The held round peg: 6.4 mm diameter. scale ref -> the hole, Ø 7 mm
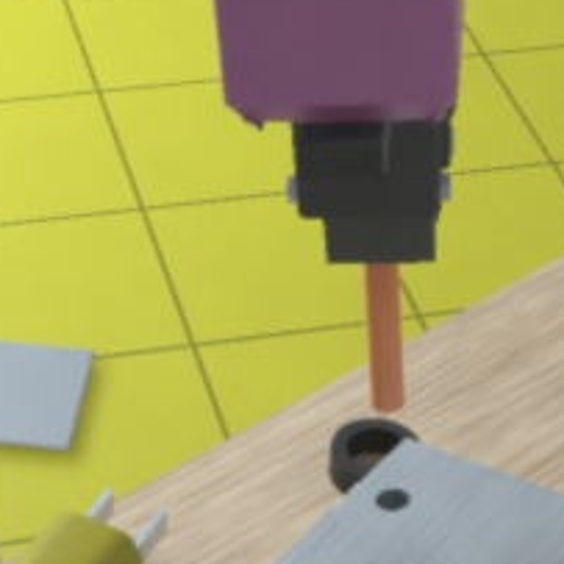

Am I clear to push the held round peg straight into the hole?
Yes. It's lined up and straight, so guide it straight in.

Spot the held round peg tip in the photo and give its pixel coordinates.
(387, 403)

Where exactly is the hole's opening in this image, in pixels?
(392, 499)

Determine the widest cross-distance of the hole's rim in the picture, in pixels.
36 px

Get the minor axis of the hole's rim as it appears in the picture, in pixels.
22 px

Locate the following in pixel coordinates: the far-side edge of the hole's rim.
(392, 488)

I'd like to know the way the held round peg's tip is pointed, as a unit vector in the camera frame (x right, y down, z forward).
[0.07, 0.76, 0.65]

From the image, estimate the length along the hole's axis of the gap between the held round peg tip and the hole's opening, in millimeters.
22.8 mm

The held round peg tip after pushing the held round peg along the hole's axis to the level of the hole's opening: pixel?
(392, 499)

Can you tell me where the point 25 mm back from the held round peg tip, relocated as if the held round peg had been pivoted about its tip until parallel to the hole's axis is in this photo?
(382, 287)

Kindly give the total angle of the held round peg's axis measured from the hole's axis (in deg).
0°
